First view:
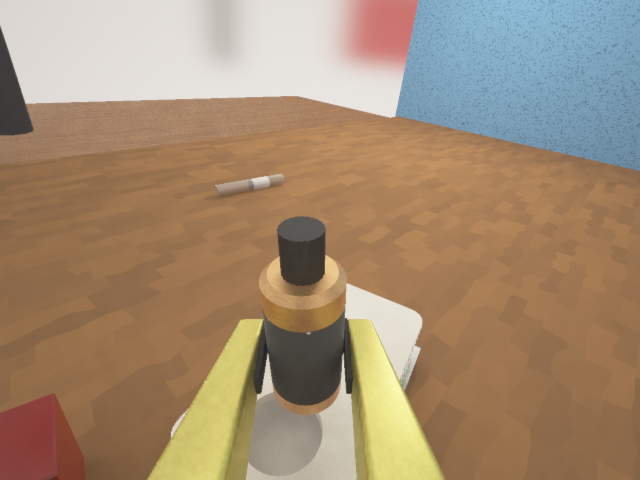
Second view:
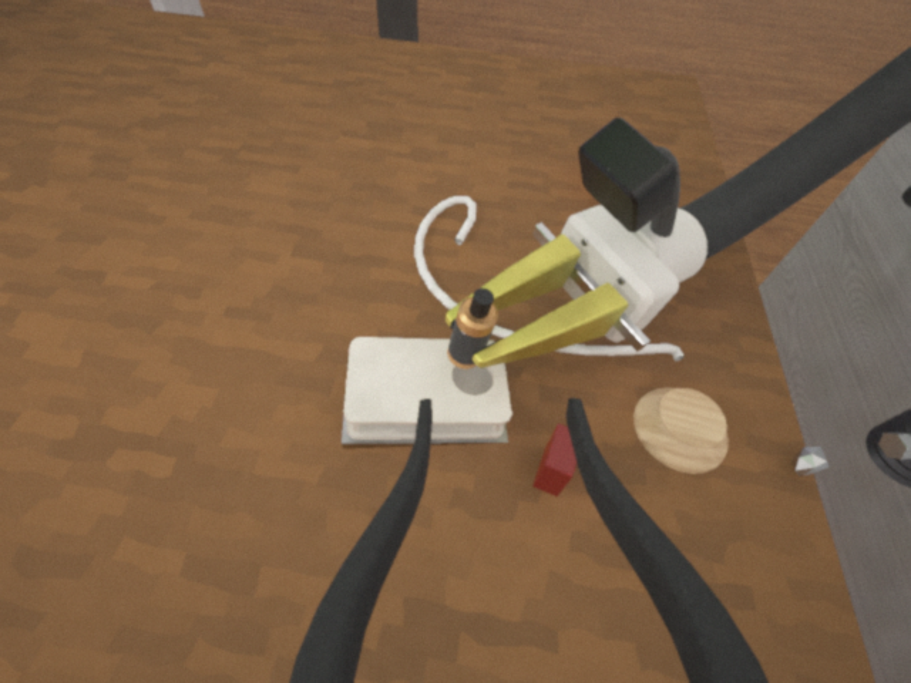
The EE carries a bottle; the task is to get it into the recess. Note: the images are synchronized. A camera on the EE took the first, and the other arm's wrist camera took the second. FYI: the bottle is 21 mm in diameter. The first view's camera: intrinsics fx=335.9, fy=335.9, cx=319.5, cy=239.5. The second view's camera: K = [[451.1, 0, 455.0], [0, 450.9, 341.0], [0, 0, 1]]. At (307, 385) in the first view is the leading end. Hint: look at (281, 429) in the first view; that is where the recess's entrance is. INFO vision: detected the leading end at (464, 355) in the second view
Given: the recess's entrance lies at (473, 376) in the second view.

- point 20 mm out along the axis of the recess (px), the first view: (281, 394)
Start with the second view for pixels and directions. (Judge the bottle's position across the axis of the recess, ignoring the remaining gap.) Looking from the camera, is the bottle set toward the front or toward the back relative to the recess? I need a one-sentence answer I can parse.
It is set toward the back.
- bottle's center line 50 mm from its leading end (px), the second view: (480, 305)
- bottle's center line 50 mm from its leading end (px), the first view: (302, 256)
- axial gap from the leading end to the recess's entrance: 17.3 mm
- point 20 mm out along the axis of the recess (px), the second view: (478, 359)
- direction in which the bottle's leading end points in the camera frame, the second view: [-0.15, 0.53, 0.83]
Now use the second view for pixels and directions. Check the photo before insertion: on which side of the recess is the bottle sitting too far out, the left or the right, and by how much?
The left, 9.0 mm
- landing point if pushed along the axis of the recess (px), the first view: (305, 414)
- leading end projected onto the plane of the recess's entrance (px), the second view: (460, 370)
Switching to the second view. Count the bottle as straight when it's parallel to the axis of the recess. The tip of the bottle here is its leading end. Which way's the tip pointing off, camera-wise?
Away from the camera.
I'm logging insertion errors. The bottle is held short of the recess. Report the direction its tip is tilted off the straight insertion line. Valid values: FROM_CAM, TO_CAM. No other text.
FROM_CAM
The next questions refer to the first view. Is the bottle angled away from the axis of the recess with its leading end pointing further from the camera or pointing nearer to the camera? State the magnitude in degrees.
nearer, 1°
